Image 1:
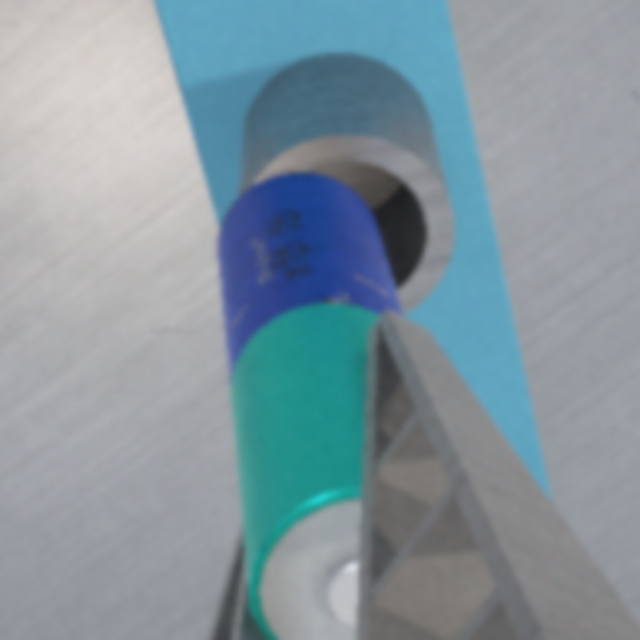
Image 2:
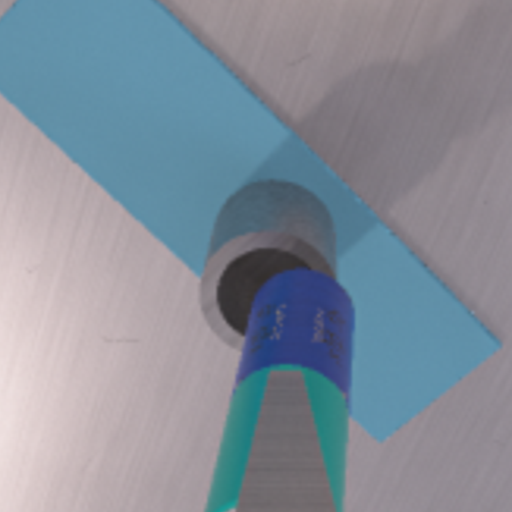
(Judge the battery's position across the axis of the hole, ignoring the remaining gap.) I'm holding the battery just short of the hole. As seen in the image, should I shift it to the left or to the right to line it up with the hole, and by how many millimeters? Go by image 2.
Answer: To the left, 6.5 mm
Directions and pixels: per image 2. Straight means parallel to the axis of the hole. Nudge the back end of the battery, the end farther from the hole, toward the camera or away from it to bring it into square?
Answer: Toward the camera
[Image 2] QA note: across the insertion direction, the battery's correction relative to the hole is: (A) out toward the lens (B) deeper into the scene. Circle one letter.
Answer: B
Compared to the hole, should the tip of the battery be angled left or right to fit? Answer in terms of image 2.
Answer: Left.
